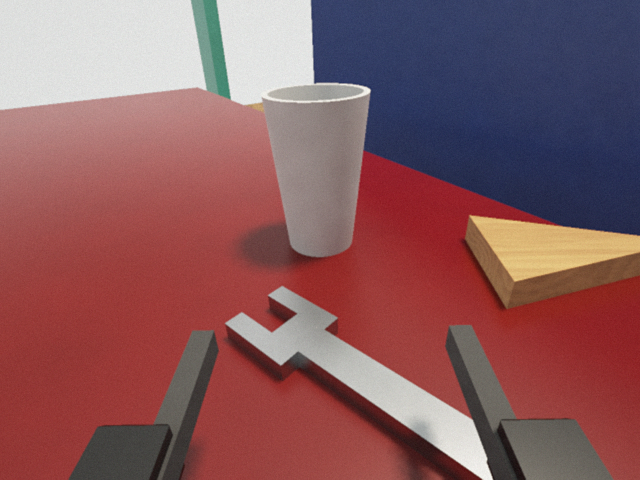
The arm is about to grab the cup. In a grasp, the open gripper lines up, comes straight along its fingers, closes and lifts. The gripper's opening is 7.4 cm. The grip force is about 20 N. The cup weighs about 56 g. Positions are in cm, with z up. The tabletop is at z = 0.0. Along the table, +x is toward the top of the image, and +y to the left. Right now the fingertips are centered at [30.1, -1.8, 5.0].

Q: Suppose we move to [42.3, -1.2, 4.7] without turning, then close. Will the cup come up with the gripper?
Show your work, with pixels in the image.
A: Open fingertips: [255, 195] and [376, 191]
Their height above the table: 4.7 cm
Way in: clear.
The fingers overlap it by 0.4 cm from their tips.
They only catch its edge, so the first finger pushes it aside.
Answer: No

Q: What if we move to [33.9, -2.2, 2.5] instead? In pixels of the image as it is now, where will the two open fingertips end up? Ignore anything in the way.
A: [254, 314] and [421, 311]

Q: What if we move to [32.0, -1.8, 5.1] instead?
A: [228, 297] and [431, 293]
